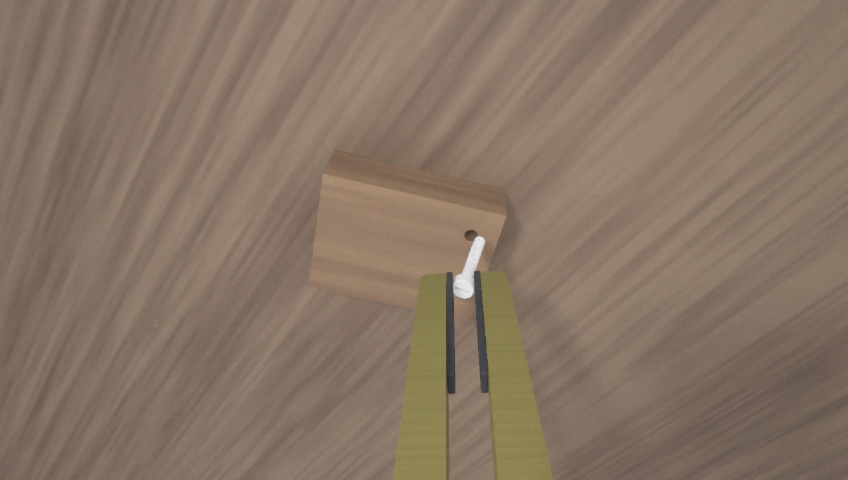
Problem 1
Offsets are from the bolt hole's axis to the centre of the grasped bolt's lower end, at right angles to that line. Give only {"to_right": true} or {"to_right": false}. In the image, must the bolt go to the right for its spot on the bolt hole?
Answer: {"to_right": false}
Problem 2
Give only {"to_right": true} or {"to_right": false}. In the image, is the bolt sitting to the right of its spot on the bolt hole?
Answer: {"to_right": true}
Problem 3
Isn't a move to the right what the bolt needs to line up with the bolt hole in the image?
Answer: No
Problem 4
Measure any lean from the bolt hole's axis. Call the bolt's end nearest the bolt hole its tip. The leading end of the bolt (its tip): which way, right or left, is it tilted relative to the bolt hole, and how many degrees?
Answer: Right, 10.5°
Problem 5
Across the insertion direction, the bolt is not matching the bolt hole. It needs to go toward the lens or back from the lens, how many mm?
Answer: Back from the lens, 1.9 mm.
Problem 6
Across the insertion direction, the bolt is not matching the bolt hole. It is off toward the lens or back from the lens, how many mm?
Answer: Toward the lens, 1.9 mm.
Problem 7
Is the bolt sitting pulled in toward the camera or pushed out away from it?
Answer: Pulled in toward the camera, 1.9 mm.
